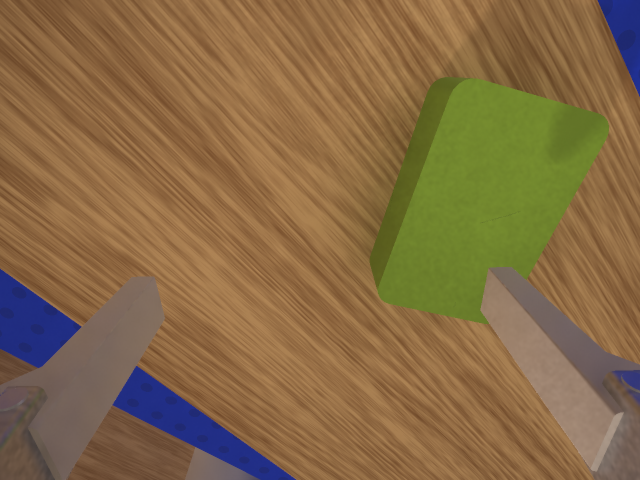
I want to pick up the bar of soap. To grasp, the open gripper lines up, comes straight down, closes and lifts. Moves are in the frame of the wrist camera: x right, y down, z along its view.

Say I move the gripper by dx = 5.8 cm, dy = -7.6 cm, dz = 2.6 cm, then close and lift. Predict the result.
It slips out as the fingers close.

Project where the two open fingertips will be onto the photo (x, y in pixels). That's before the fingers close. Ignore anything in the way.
(351, 79) and (611, 72)
